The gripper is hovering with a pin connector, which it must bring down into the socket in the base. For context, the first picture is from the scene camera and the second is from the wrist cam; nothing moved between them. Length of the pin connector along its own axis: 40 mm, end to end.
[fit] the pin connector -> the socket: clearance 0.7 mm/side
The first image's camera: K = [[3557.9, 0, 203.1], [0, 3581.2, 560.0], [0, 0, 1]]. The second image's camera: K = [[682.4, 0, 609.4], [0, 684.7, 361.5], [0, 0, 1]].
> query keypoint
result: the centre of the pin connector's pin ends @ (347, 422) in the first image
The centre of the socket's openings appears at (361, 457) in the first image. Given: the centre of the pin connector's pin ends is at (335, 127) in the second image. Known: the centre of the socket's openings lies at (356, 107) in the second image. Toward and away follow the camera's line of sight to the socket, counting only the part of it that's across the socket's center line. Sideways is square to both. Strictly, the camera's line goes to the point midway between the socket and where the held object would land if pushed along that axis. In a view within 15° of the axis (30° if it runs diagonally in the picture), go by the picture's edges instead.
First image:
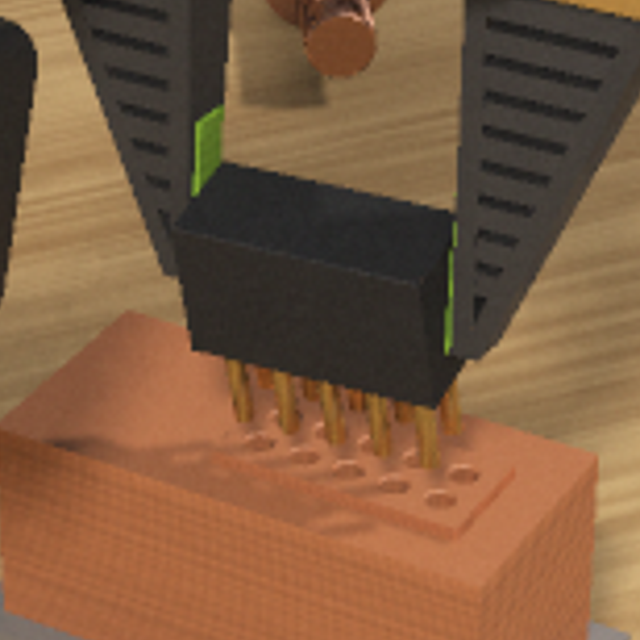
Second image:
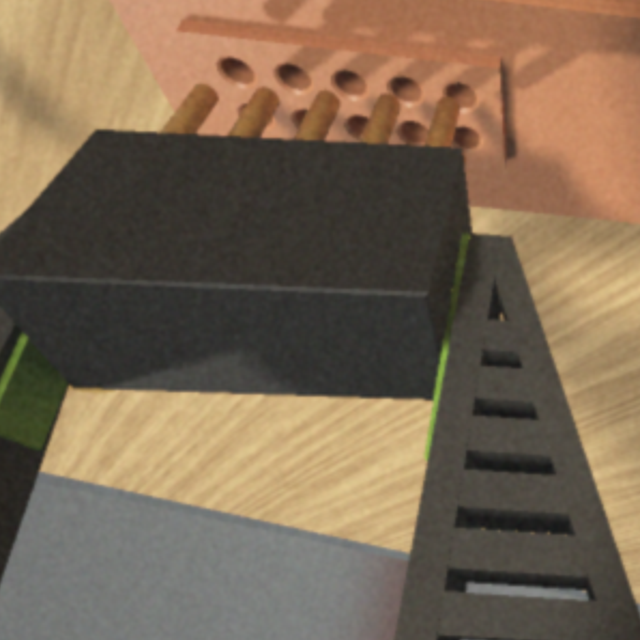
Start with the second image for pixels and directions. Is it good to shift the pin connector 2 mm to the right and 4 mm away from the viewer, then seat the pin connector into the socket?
No. Swing the pin connector's tail end 3° to the right and 11° away from the viewer, pivoting on its leading end. Roll it 2° clockwise, as seen from its tail end. Then make that move, and guide it straight in.
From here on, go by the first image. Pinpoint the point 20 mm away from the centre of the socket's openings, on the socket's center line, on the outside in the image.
(362, 348)
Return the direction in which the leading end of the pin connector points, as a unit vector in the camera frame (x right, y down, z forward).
[0.14, 0.71, 0.69]
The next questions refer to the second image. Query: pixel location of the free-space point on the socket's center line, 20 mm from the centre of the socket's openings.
(323, 210)
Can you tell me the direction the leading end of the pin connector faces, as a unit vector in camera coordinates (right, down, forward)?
[0.00, -0.77, 0.64]
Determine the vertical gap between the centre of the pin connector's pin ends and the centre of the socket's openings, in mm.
9
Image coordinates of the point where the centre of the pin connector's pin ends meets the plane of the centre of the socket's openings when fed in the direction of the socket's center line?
(350, 84)
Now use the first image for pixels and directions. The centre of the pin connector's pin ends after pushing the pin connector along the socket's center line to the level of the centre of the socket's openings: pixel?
(347, 470)
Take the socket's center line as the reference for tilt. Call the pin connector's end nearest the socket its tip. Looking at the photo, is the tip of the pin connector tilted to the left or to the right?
To the right.
